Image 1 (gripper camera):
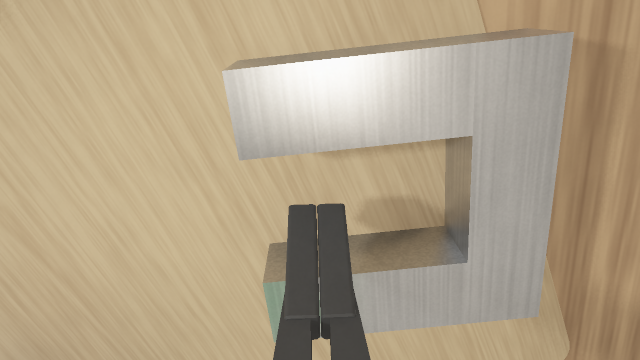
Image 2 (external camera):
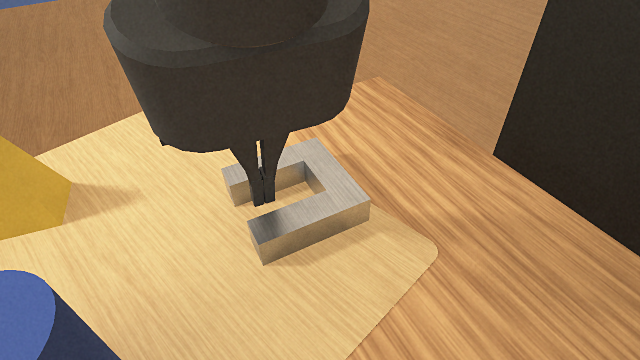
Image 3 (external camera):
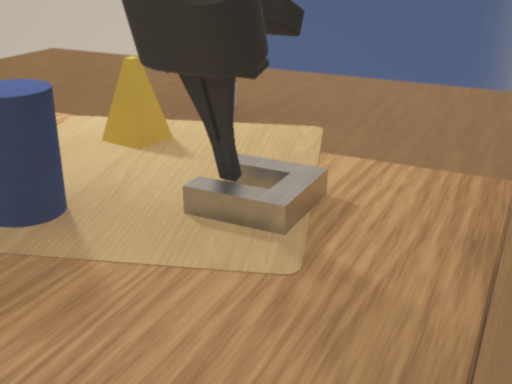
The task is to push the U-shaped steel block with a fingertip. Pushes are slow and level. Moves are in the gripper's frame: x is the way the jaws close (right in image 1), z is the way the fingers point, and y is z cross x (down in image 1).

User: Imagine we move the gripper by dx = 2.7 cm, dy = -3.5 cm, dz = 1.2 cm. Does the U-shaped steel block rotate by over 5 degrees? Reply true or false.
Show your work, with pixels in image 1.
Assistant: The push goes from (316, 215) to (409, 92).
In image 1, it goes mostly up.
The center of mass is at (412, 191). Projected to the push's height, it's at (418, 202).
The push's line passes left of the center of mass.
Pushing up, left of the center of mass, turns it clockwise.
Answer: true
